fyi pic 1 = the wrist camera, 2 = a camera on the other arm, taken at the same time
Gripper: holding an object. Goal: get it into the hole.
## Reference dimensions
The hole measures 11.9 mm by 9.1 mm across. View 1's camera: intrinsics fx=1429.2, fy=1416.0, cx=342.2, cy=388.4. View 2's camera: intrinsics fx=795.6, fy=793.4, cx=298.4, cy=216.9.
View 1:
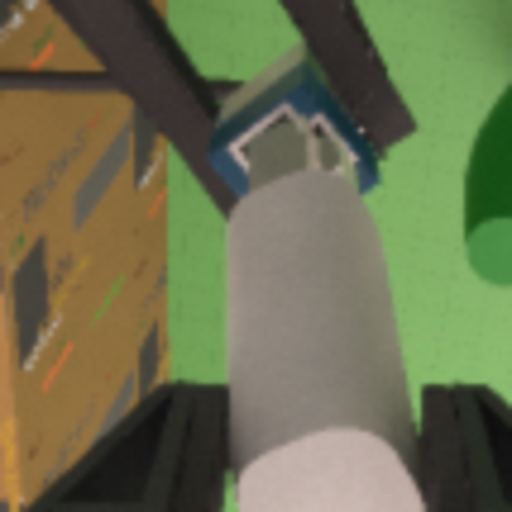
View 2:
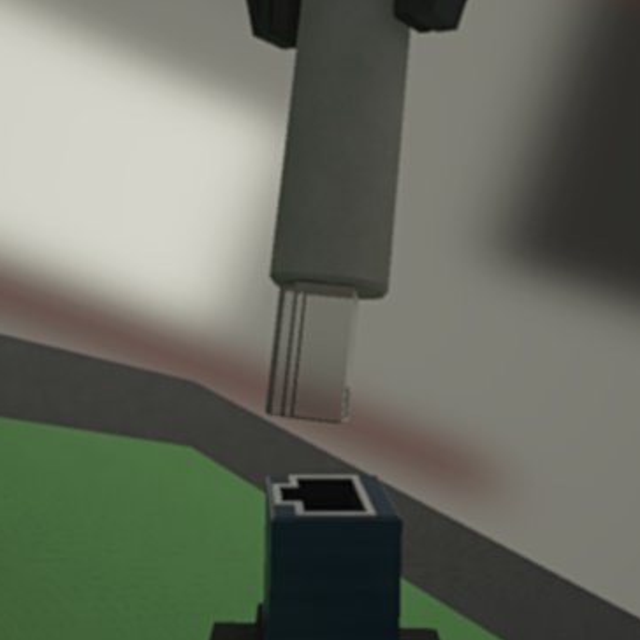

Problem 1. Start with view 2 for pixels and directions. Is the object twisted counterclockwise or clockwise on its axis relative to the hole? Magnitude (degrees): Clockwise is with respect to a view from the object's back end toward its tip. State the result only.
clockwise, 12°

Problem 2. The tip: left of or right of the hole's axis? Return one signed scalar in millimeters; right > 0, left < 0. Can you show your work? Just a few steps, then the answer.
Tip at x=315, y=419, hole at x=329, y=494
Gap along the axis ≈ 8.9 mm
Pushed straight in, it lands at x=314, y=498
Its miss has a component of 15.2 px left
Scale that way ≈ 8.74 px/mm
Offset = 15.2 / 8.74 = 1.7 mm
Final answer: -1.7

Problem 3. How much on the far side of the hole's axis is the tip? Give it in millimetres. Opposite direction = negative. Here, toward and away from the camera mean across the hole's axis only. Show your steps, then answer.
View 2: tip at x=315, y=419, hole at x=329, y=494
View 1: tip at x=299, y=169, hole at x=294, y=170
Let g be the gap along the axis, d the offset away from view 2's camera, and s the offset to the right in view 2
s ≈ -1.7 mm
In view 2 it looks 7.9 mm out along the axis: 0.95 g + 0.31 d = 7.9
In view 1 it looks -0.2 mm out along the axis: 0.23 g + 0.81 d + 0.54 s = -0.2
Solving: g = 8.8 mm, d = -1.6 mm
Final answer: -1.6

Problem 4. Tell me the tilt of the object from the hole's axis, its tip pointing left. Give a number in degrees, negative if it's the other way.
5

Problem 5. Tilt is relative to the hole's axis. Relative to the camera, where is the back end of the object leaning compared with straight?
Away from the camera
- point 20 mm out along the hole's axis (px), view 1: x=292, y=216
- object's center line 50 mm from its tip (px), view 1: x=324, y=448
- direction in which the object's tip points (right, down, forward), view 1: [-0.07, -0.57, 0.82]
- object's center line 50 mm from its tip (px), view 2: x=356, y=19
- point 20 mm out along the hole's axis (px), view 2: x=333, y=321
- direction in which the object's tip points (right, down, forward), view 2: [-0.11, 0.97, -0.22]
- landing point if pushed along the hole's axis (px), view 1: x=299, y=150
